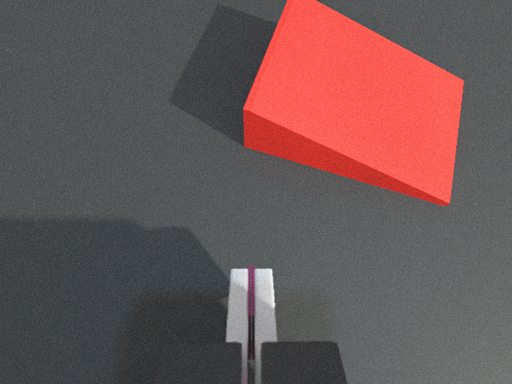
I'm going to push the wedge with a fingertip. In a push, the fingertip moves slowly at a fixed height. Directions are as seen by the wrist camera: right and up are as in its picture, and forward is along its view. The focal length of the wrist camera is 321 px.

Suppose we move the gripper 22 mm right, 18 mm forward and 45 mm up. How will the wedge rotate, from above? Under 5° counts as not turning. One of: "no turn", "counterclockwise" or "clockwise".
no turn

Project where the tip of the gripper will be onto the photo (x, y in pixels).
[320, 135]

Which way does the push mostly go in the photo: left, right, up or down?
up

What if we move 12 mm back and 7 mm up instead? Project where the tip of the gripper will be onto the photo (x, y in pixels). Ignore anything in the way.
[250, 273]
